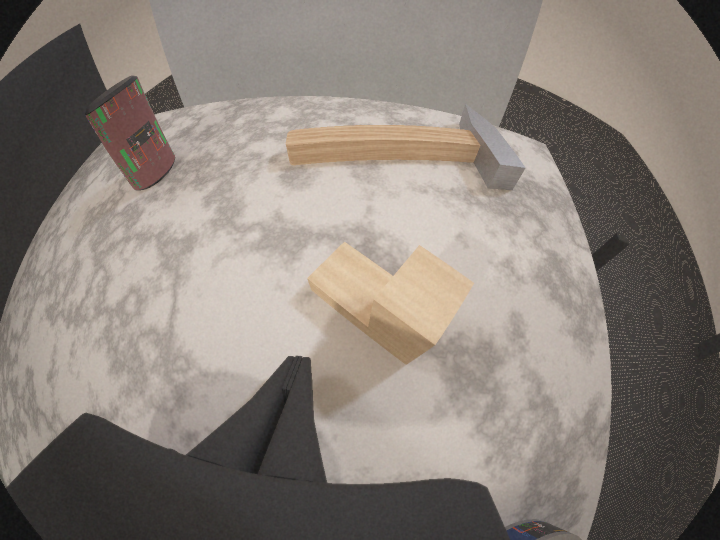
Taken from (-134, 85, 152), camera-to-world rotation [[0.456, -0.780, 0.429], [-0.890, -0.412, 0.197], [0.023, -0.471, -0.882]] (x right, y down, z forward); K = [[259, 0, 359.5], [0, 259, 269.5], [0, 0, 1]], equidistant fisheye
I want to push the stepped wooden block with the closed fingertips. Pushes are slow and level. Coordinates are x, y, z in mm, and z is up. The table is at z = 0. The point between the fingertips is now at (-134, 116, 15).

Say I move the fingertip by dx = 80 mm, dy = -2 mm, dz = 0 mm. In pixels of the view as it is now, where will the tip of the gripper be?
(370, 254)

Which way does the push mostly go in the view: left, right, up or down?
up

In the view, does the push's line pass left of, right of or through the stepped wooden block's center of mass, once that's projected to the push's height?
Left of it

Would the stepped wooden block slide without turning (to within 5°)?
No
